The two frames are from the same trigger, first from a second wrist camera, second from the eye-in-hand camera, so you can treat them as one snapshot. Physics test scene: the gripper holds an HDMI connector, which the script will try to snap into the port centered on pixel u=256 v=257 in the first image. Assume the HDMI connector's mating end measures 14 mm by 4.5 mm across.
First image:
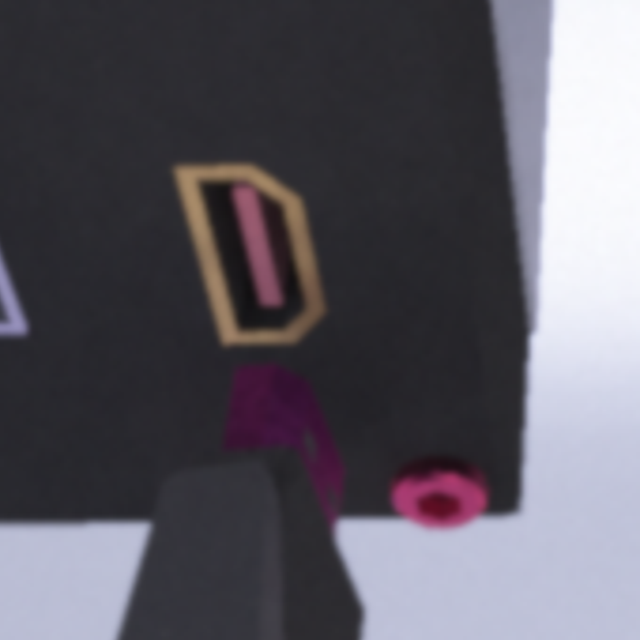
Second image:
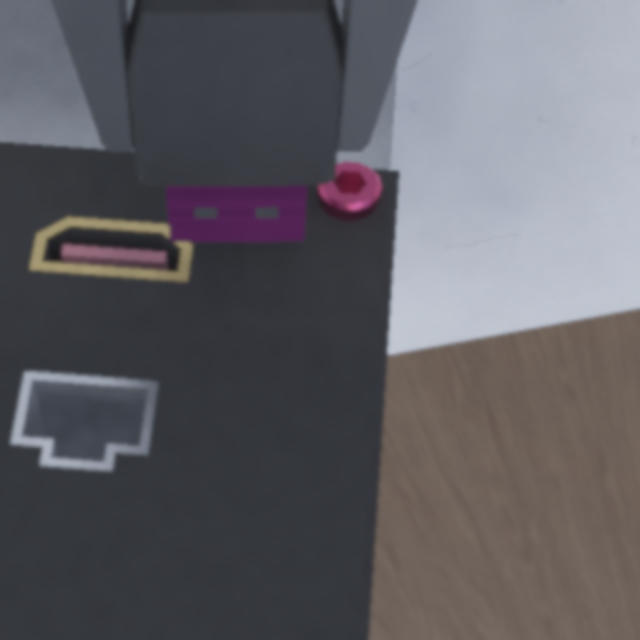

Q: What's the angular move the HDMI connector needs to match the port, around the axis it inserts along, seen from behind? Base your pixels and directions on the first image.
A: 6 degrees clockwise

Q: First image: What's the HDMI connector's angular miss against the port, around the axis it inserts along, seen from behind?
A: 6 degrees counterclockwise

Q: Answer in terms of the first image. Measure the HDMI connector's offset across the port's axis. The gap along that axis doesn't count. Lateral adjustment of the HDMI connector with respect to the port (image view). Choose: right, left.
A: Left

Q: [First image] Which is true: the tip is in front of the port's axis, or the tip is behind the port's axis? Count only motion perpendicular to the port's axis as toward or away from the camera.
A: Behind

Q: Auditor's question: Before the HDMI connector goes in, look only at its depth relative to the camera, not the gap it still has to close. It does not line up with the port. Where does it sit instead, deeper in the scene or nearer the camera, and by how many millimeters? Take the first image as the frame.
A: Deeper in the scene, 13 mm

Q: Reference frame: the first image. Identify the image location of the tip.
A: (296, 426)

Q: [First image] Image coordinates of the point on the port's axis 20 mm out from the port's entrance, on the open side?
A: (215, 502)

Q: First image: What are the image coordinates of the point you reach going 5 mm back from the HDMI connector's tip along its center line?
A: (287, 483)

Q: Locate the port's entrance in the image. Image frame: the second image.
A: (113, 248)

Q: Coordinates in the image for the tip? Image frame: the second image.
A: (237, 226)

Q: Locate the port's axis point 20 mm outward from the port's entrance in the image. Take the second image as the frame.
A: (91, 92)

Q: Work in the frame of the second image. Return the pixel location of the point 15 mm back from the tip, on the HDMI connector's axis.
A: (235, 108)

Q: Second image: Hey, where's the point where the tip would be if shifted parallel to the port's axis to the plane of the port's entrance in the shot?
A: (237, 250)

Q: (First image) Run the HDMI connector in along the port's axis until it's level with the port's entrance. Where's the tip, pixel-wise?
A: (301, 387)

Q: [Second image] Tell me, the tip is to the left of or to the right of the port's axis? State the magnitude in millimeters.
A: 13 mm right

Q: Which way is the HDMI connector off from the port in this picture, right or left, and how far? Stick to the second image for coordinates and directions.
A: Right, 13 mm
